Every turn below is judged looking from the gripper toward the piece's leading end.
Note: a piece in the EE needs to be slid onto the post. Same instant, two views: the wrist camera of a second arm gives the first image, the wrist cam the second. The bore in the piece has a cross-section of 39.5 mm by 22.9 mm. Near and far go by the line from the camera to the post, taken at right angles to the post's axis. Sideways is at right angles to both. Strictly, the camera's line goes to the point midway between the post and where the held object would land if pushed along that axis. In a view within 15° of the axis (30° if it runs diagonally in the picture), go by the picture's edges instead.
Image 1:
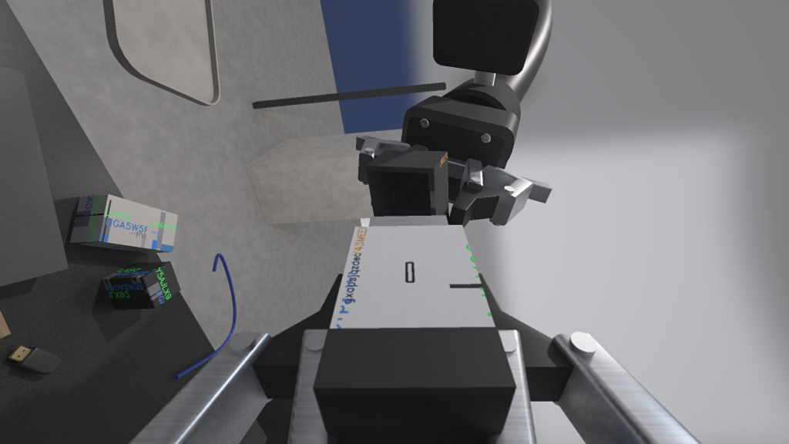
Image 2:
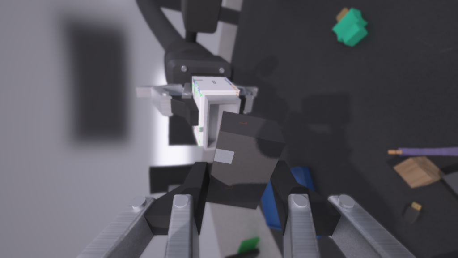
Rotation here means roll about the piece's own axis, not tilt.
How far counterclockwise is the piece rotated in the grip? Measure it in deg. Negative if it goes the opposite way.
-14
